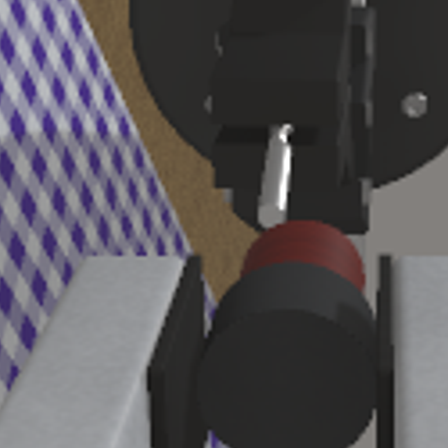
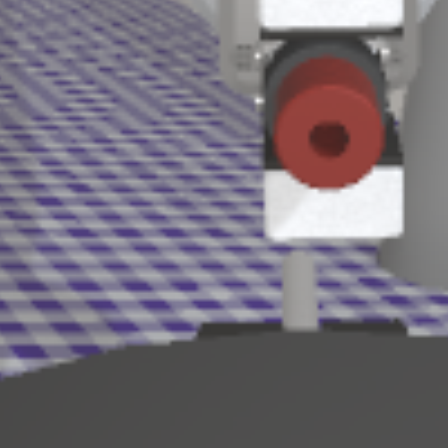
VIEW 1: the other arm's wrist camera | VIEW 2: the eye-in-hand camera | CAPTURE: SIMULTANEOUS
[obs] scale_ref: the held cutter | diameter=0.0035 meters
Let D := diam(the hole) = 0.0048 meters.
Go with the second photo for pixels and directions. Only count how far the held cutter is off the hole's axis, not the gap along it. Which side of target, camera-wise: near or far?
Far.
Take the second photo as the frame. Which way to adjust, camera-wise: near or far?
Near.
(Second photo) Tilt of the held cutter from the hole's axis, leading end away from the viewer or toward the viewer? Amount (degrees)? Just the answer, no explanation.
Toward, 2°
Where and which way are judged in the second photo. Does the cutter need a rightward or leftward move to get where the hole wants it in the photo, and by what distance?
Rightward, 4.3 mm
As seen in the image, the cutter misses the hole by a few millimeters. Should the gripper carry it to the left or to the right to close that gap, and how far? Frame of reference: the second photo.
To the right, 4.3 mm
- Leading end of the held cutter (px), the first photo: [271, 217]
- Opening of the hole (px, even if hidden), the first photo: [303, 274]
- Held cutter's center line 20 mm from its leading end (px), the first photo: [278, 163]
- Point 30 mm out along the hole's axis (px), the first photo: [317, 176]
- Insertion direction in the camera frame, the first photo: [0.00, 0.30, -0.95]
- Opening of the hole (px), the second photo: [329, 139]
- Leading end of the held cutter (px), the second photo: [298, 264]
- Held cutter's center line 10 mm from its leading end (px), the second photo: [299, 304]
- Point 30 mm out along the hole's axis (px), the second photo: [337, 227]
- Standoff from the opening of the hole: 25.7 mm
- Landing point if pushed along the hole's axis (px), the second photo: [296, 185]
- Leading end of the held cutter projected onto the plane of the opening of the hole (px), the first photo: [250, 309]
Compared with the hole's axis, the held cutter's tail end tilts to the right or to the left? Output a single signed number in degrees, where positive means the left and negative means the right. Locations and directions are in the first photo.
+2
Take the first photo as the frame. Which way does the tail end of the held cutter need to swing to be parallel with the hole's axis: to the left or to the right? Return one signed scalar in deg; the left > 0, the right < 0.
-2
